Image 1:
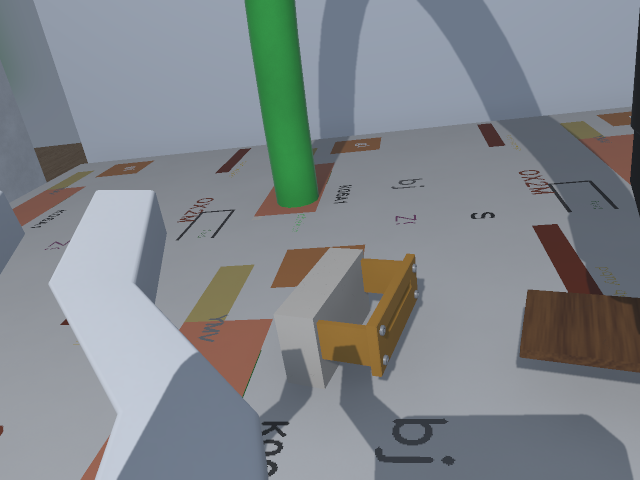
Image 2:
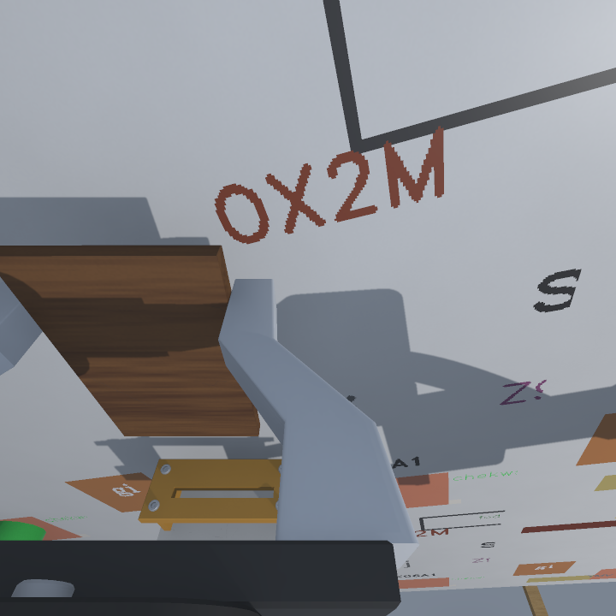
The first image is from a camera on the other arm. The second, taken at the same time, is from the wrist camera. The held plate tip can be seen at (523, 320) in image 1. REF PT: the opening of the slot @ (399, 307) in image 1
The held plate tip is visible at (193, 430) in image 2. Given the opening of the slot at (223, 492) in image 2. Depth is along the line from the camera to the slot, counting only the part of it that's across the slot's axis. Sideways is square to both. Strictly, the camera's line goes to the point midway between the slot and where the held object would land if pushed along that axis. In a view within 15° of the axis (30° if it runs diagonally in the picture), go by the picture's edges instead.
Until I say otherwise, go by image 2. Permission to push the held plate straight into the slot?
Yes. It's lined up and straight, so guide it straight in.
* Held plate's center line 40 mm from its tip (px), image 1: (627, 331)
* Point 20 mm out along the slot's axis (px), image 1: (440, 311)
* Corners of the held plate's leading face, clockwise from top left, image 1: (527, 289), (527, 297), (519, 357), (519, 348)
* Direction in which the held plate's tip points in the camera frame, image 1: [-0.91, -0.04, 0.41]
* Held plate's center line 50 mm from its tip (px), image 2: (145, 332)
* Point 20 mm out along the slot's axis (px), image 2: (214, 474)
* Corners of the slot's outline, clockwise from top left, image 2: (174, 486), (274, 486), (273, 498), (170, 498)
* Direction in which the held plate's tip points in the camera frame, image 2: [0.00, 0.74, 0.67]
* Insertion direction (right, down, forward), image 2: [0.00, 0.74, 0.67]
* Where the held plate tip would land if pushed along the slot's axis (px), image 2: (222, 492)
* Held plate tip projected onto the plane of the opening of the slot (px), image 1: (399, 307)
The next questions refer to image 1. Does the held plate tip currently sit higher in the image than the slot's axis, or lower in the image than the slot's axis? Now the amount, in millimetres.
Lower, 0.1 mm
